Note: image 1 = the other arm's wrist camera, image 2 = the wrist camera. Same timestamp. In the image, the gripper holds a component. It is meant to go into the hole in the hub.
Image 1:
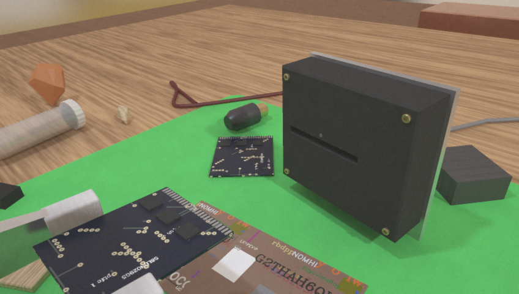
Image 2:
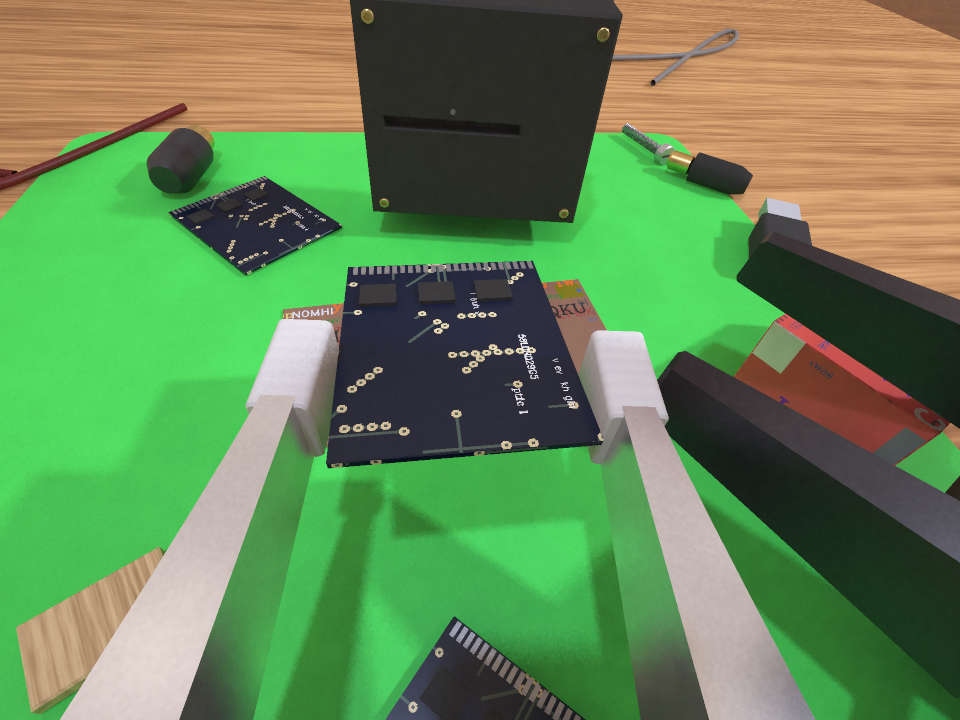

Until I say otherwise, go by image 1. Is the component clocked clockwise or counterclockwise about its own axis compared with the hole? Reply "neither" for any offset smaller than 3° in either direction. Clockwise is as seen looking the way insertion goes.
neither
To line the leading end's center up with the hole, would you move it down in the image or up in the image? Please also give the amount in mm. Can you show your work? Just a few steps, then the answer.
Leading end at (197, 208), hole at (320, 143)
Gap along the axis ≈ 83.2 mm
Pushed straight in, it lands at (321, 146)
Its miss has a component of 2.7 px down in the image
Scale that way ≈ 1.72 px/mm
Offset = 2.7 / 1.72 = 1.6 mm
Final answer: 1.6 mm up
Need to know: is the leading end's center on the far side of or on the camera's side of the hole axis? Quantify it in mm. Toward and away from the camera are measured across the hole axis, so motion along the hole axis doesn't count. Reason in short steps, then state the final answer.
Image 1: leading end at (197, 208), hole at (320, 143)
Image 2: leading end at (442, 266), hole at (452, 126)
Let g be the gap along the axis, d the offset away from image 1's camera, and s the offset downward in image 1
s ≈ 1.6 mm
In image 1 it looks 63.3 mm out along the axis: 0.76 g + 0.65 d = 63.3
In image 2 it looks 0.7 mm across the axis (right is positive): -0.71 d + 0.71 s = 0.7
Solving: g = 82.8 mm, d = 0.6 mm
Final answer: 0.6 mm to the far side
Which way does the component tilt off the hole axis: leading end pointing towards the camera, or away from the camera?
Away
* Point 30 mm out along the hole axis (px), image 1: (282, 162)
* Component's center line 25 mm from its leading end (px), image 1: (149, 233)
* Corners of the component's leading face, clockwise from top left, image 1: (167, 186), (233, 230), (233, 233), (167, 189)
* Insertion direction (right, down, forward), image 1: [0.78, -0.35, 0.53]
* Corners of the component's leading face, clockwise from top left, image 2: (350, 266), (530, 260), (530, 265), (351, 271)
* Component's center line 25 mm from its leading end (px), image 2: (451, 324)
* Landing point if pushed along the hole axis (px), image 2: (454, 130)
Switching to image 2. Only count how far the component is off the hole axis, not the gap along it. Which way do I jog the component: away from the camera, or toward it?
toward
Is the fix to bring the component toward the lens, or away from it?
Toward the lens, 1.5 mm.
